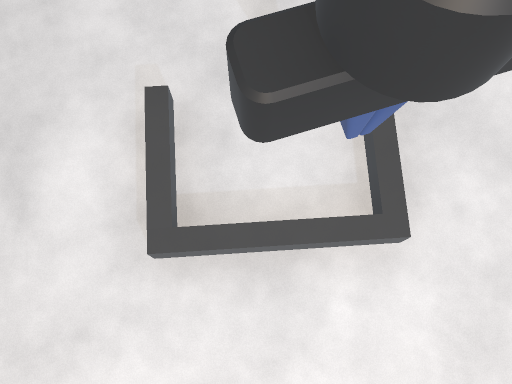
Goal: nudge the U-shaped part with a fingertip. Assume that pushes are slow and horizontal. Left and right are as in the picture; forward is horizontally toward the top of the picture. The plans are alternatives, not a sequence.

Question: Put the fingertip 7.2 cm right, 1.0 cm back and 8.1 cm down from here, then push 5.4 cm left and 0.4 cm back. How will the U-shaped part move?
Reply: It slides along with almost no turn.

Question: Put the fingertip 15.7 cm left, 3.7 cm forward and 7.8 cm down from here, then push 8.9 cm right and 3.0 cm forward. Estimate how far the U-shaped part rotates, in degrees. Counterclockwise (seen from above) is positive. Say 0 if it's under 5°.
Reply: -28

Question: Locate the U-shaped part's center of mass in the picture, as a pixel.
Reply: [274, 190]

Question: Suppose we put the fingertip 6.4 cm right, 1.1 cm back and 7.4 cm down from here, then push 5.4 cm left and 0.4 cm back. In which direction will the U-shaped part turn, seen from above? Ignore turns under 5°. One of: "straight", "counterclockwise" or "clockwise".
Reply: straight

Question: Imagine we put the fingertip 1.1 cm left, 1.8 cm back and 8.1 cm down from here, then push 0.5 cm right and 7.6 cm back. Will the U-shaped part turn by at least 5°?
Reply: Yes

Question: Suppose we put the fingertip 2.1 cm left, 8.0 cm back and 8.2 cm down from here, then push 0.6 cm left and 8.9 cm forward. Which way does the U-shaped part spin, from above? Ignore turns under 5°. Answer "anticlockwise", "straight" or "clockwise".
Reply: anticlockwise

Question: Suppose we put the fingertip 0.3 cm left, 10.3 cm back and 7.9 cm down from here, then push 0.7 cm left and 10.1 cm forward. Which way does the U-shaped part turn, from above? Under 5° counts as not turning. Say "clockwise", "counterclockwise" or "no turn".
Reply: counterclockwise

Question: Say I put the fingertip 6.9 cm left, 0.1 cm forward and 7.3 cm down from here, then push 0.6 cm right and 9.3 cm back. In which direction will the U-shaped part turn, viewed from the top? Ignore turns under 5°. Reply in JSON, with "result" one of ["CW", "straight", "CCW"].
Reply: {"result": "CCW"}

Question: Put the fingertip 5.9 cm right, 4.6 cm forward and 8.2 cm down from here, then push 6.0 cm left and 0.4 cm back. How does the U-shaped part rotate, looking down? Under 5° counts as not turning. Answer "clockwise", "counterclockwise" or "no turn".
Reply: counterclockwise

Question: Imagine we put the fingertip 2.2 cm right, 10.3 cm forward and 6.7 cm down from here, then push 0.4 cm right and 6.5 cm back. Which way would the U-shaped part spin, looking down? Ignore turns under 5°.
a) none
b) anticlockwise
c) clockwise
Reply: c

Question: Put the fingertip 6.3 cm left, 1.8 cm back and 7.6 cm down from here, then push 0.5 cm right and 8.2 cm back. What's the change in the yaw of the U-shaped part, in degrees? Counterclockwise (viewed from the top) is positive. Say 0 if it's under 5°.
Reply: 18

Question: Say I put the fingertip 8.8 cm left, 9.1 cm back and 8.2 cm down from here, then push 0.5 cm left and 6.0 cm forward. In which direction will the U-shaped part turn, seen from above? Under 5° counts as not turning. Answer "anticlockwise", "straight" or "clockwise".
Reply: clockwise

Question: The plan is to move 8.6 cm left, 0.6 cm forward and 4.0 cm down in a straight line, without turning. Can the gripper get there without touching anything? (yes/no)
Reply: yes
